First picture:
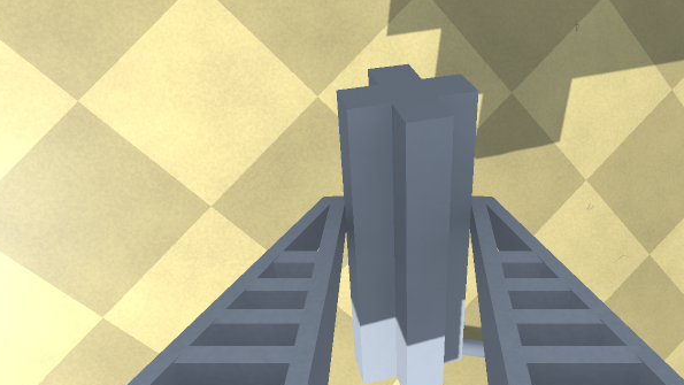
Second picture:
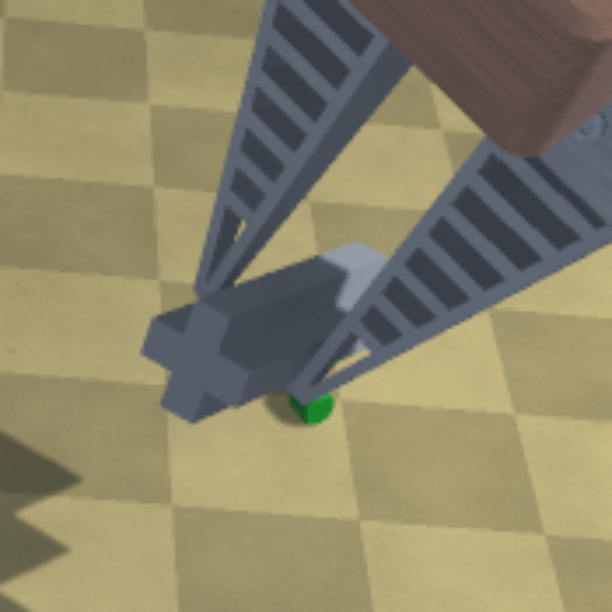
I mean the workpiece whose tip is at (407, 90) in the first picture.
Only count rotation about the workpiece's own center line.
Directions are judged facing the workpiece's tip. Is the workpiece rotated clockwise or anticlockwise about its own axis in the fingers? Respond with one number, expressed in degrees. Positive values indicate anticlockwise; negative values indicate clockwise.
18
